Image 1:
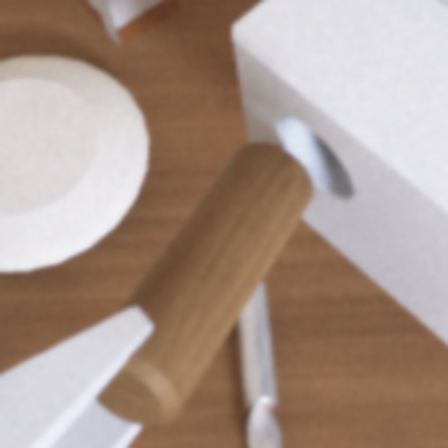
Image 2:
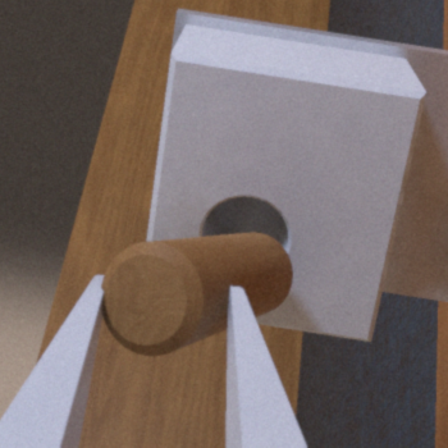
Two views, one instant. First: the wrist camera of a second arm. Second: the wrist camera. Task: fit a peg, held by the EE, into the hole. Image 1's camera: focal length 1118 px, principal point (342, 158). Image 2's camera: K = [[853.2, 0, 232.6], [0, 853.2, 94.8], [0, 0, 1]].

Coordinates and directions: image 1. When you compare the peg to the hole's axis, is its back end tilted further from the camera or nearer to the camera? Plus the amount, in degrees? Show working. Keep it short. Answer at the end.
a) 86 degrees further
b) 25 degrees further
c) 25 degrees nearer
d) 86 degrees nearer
If it were straight, the peg would be seen about 72° from end-on
It's seen about 47° from end-on
Its back end leans 72 - 47 = 25° nearer to the camera, so its tip points further from the camera
So: c
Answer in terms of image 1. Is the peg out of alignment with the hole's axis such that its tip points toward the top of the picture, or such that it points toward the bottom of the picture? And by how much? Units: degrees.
10 degrees up
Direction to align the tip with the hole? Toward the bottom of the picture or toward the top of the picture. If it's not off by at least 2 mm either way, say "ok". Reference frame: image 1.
Down
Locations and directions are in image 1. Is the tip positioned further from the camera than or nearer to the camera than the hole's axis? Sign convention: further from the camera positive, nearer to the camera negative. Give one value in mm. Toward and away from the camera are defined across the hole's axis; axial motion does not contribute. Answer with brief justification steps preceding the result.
Image 1: tip at (276, 172), hole at (314, 159)
Image 2: tip at (256, 272), hole at (244, 238)
Let g be the gap along the axis, d the offset away from image 1's camera, and s the offset downward in image 1
s ≈ -3.2 mm
In image 1 it looks 7.4 mm out along the axis: 0.94 g + 0.34 d = 7.4
In image 2 it looks 3.2 mm across the axis (right is positive): 0.89 d + 0.47 s = 3.2
Solving: g = 6.0 mm, d = 5.3 mm
So: +5.3
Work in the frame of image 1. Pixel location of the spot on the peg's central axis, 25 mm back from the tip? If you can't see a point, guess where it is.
(221, 253)
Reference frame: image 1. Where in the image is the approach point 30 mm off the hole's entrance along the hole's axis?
(203, 259)
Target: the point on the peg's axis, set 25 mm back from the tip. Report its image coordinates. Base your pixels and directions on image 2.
(219, 281)
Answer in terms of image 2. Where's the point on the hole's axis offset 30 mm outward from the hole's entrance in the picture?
(239, 305)
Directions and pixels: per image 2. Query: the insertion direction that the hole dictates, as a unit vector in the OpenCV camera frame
[0.05, -0.28, 0.96]
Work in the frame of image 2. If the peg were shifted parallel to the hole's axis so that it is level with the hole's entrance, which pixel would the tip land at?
(256, 260)
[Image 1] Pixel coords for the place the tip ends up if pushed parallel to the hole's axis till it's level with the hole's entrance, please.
(297, 153)
